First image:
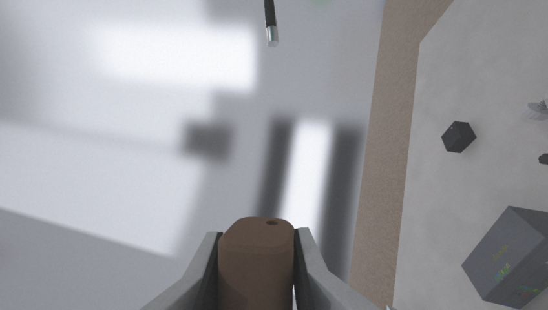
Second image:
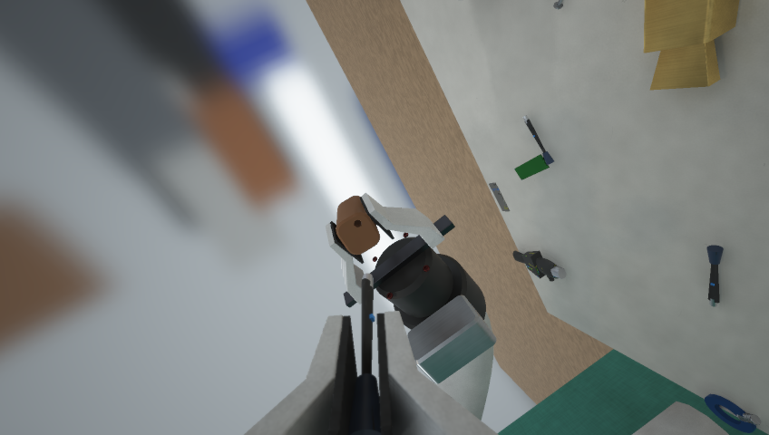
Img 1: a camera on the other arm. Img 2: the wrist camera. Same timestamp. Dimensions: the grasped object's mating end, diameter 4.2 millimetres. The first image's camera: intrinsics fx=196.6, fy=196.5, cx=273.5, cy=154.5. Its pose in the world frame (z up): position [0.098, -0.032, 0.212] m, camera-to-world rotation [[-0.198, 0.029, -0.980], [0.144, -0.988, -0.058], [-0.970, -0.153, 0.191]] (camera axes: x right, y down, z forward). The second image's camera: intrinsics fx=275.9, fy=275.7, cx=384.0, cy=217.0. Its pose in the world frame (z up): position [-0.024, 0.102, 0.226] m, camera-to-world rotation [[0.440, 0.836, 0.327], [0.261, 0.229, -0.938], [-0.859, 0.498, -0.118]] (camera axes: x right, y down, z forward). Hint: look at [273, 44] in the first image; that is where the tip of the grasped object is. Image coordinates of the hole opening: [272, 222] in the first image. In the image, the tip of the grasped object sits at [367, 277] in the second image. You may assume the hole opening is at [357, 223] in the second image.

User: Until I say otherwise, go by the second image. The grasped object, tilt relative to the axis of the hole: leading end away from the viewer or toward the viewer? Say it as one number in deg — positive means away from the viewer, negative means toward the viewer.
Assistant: -3
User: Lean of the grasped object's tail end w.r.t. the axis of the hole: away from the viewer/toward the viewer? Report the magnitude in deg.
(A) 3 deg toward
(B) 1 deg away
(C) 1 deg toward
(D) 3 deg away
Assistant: D
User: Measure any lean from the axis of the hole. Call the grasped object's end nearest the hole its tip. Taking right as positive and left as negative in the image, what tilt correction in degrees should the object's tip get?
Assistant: -6°
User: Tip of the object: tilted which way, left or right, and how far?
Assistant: 6° to the right
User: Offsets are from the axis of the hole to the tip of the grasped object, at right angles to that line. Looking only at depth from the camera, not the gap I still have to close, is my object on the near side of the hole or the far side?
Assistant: It's on the far side.
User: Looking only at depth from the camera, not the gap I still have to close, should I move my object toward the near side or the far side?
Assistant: Toward the near side.
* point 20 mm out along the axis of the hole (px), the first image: [273, 168]
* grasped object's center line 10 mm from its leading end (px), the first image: [270, 15]
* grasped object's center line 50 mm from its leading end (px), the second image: [366, 398]
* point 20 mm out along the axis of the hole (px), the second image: [359, 235]
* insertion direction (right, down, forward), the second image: [-0.15, -0.29, 0.95]
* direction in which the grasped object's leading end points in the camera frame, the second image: [-0.05, -0.36, 0.93]
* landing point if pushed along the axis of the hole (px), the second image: [358, 225]
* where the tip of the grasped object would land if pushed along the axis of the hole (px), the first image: [270, 223]
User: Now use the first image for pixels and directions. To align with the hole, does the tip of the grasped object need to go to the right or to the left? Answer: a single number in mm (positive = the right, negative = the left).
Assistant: 0.7
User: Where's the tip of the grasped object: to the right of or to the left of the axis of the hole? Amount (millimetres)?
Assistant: left, 0.7 mm
